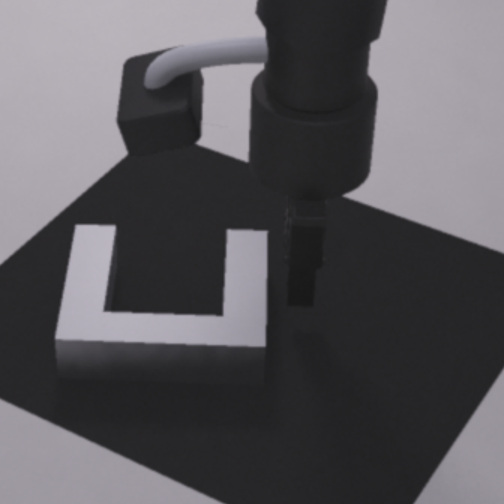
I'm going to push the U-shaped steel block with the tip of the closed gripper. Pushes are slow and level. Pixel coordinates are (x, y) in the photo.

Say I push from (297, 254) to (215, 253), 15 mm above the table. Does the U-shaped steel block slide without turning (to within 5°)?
No
